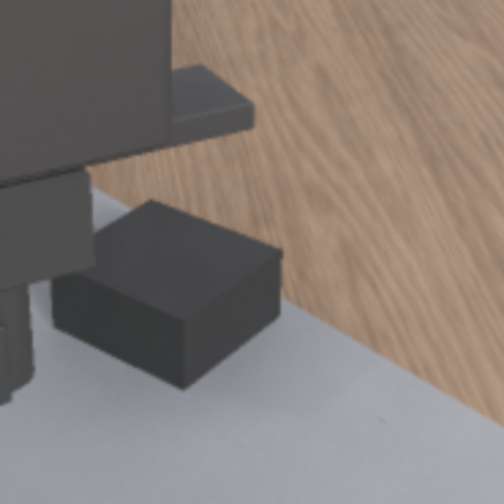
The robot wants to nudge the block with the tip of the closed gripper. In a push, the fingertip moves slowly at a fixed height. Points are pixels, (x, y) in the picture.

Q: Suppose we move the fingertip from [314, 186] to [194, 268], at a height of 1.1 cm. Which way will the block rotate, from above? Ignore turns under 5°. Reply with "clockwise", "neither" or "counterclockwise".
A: neither

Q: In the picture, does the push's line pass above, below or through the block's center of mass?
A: Through it

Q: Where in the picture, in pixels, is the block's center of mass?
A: [166, 289]

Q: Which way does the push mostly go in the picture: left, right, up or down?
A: left
